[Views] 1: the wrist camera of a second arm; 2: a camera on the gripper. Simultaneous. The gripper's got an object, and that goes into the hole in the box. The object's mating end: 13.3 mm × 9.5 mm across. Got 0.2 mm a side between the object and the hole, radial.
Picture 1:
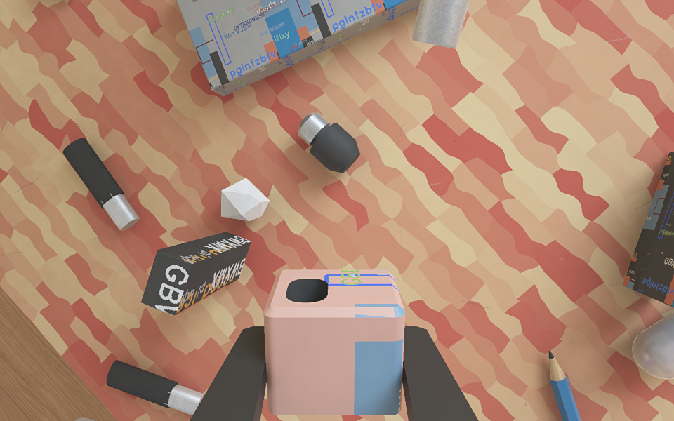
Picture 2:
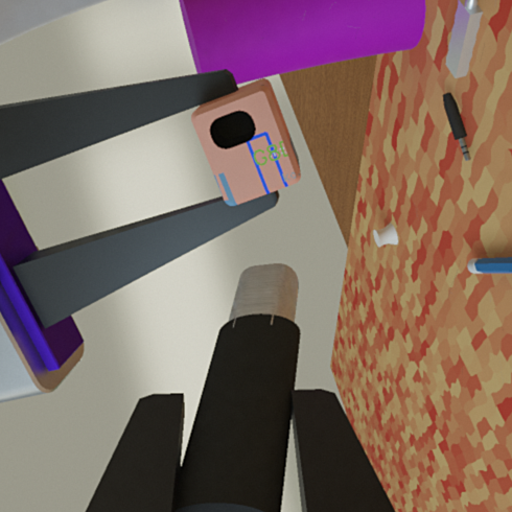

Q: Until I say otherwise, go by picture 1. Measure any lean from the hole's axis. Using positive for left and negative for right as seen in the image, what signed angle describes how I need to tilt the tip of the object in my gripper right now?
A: -11°

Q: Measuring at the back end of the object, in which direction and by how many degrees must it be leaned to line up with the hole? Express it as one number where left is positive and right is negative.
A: +11°

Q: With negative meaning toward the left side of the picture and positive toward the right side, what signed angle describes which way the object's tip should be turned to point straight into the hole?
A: +11°

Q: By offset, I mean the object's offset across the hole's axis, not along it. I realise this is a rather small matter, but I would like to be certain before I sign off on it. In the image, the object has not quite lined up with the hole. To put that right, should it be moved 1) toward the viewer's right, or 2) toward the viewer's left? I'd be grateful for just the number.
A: 2

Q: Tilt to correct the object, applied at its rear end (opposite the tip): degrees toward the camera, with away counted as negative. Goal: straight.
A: -10°

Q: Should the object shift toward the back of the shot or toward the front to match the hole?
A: Toward the front
